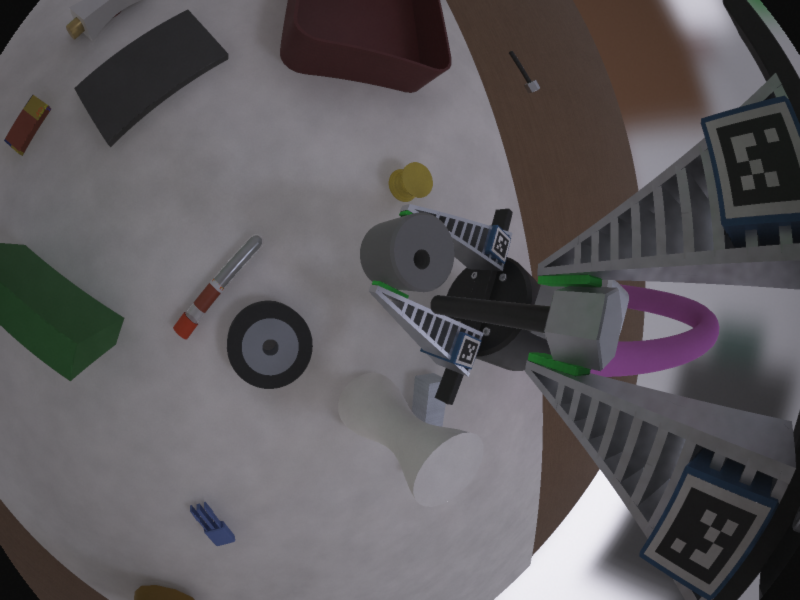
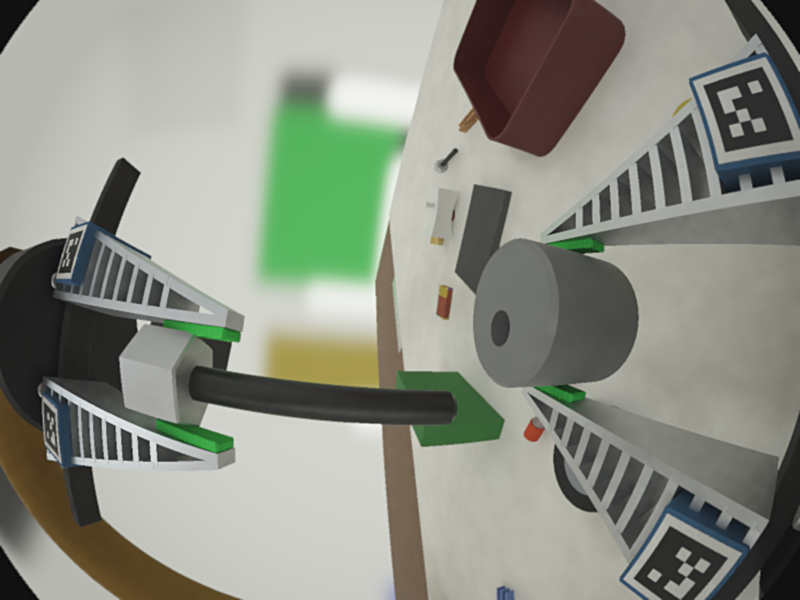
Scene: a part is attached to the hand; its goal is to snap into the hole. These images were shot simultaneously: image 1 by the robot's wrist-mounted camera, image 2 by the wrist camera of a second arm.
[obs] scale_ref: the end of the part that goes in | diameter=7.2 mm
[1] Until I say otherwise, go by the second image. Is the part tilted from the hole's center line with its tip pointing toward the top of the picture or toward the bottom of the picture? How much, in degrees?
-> 1° down
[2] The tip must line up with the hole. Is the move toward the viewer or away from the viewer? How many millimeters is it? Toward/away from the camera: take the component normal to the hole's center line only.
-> 1.0 mm away
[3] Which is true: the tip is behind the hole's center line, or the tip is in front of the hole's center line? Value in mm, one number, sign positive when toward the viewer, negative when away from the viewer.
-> +1.0
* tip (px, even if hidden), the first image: [435, 304]
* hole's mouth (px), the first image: [422, 259]
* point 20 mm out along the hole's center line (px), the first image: [455, 257]
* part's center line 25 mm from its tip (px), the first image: [485, 311]
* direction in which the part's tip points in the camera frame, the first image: [-0.53, -0.07, 0.85]
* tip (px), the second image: [452, 407]
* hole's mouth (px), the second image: [499, 328]
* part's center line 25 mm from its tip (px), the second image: [327, 402]
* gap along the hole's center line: 11.4 mm
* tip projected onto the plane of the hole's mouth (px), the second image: [499, 405]
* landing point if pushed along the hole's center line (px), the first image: [418, 301]
